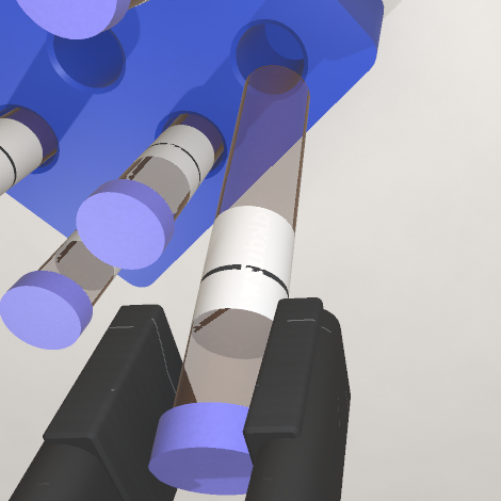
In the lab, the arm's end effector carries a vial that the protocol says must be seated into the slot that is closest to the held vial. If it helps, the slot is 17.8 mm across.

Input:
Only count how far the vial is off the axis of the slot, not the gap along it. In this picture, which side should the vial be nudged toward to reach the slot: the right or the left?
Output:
It should be nudged toward the left.

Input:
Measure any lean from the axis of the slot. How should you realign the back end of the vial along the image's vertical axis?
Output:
Tilt it up

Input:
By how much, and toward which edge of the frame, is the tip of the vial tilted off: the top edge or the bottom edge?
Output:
19.1° toward the top edge

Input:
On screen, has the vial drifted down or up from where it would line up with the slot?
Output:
Down

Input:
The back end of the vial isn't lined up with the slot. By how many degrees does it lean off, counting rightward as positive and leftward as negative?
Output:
+2.0°
